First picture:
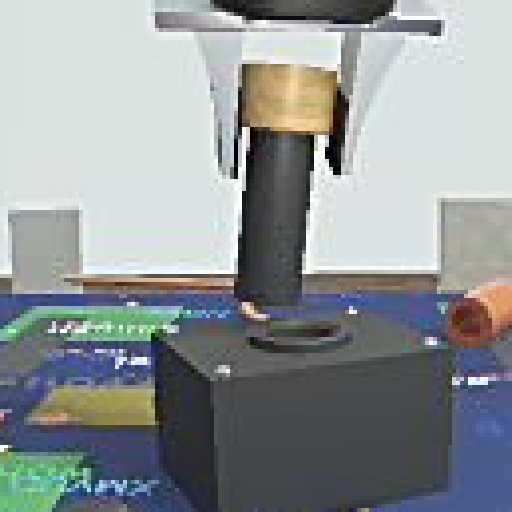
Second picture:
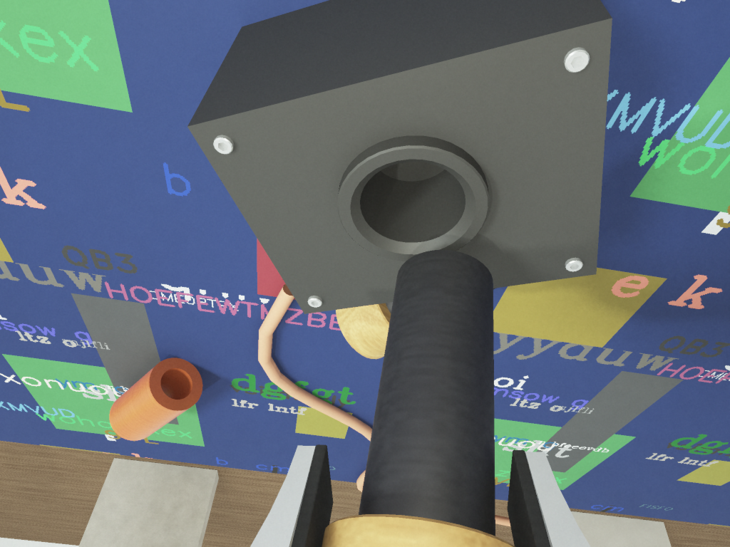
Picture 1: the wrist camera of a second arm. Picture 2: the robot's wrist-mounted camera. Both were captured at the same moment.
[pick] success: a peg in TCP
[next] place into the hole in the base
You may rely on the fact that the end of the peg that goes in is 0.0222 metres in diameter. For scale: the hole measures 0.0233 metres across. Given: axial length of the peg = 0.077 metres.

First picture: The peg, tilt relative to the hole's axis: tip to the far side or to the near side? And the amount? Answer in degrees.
1 degree to the near side
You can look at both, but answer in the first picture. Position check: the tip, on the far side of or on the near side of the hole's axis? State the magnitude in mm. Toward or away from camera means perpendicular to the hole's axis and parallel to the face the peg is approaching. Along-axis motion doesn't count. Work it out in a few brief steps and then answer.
The first picture: tip at (266, 299), hole at (298, 329)
The second picture: tip at (444, 283), hole at (412, 211)
Let g be the gap along the axis, d the offset away from the first picture's camera, and s the offset to the right in the first picture
s ≈ -10.3 mm
In the first picture it looks 10.2 mm out along the axis: 0.97 g + 0.23 d = 10.2
In the second picture it looks 16.8 mm out along the axis: 0.66 g + 0.74 d - 0.14 s = 16.8
Solving: g = 7.1 mm, d = 14.4 mm
=> 14.4 mm to the far side
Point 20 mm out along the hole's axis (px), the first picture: (298, 267)
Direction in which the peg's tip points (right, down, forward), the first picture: [-0.11, 0.98, 0.16]
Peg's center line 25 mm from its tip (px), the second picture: (436, 377)
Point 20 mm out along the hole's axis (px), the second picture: (412, 279)
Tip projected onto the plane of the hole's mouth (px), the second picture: (442, 261)
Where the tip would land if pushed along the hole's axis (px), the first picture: (267, 319)
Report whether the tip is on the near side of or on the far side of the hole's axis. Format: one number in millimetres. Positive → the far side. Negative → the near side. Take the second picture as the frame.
+16.5
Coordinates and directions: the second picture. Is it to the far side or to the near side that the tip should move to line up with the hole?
Near side
